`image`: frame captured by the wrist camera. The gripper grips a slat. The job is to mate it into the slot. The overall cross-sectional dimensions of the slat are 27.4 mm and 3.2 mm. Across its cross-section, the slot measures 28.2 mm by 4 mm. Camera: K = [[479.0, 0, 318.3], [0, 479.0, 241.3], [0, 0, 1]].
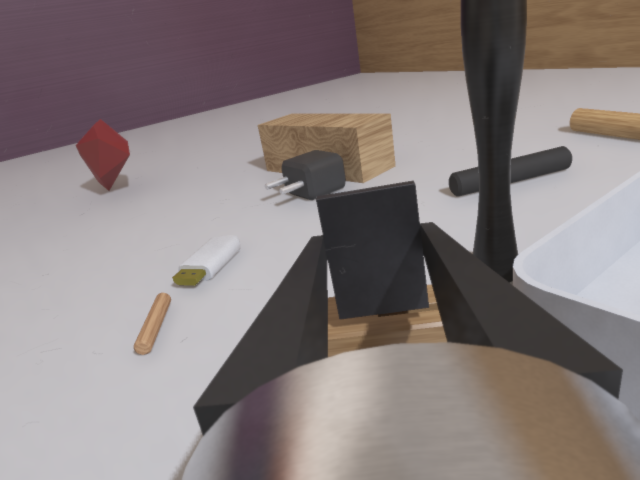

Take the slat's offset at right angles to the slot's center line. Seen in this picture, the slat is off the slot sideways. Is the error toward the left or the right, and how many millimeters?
Toward the left, 11.8 mm

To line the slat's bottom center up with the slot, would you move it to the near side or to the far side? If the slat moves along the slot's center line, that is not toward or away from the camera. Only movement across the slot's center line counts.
Far side

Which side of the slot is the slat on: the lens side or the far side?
the lens side

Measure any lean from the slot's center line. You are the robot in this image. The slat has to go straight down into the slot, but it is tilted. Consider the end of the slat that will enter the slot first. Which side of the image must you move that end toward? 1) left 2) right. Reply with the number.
1

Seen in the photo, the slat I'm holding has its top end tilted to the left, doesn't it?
Yes

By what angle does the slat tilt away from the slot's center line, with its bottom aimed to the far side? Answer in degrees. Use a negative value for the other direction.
-2.0

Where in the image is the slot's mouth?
(421, 307)

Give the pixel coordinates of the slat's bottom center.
(383, 311)

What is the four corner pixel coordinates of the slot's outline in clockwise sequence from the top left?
(377, 309), (464, 299), (467, 305), (378, 316)

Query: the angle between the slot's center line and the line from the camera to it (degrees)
56.5

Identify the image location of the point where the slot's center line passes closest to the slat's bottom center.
(420, 295)

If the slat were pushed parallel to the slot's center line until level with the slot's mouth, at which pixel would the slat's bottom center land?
(385, 324)

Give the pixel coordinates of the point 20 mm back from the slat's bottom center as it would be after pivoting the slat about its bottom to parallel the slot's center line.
(376, 253)
